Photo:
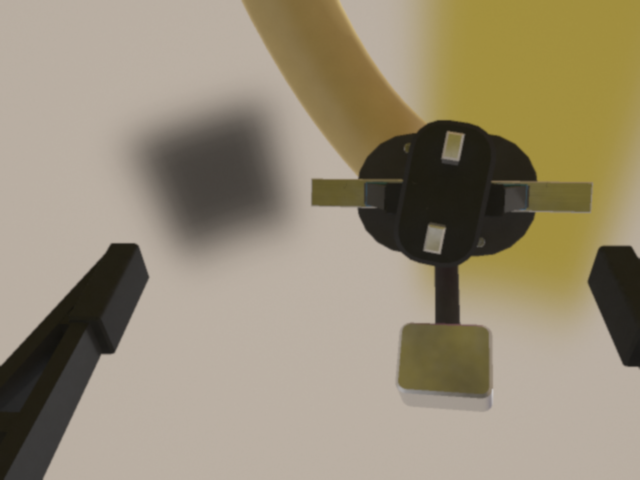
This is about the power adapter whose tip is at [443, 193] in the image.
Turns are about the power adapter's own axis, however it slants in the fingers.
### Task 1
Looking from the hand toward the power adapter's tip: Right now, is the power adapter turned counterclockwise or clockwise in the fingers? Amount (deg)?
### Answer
Counterclockwise, 9.1°
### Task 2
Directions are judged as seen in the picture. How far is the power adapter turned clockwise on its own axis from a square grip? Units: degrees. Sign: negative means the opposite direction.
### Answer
9.1
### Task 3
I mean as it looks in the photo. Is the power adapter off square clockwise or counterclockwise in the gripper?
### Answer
Clockwise
